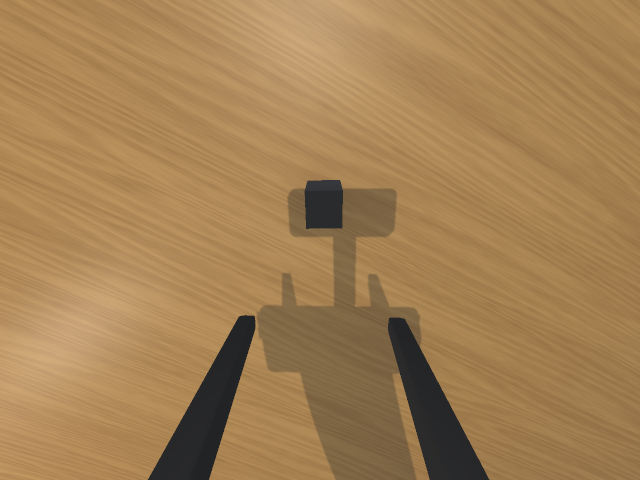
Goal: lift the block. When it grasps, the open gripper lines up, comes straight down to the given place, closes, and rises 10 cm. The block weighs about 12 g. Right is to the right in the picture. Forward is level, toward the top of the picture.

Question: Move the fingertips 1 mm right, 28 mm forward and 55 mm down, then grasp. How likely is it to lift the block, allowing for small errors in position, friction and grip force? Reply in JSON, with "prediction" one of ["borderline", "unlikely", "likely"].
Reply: {"prediction": "unlikely"}
